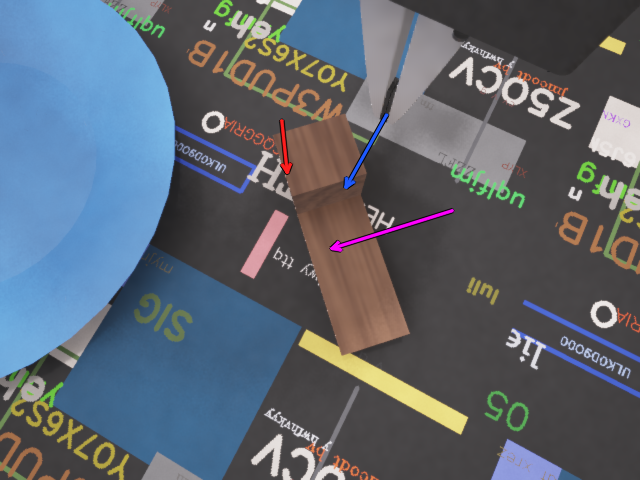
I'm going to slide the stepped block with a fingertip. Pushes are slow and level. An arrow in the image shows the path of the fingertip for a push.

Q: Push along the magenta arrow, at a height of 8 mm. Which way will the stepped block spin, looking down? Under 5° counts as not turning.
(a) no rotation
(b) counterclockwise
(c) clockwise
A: c

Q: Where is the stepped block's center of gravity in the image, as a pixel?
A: (333, 215)
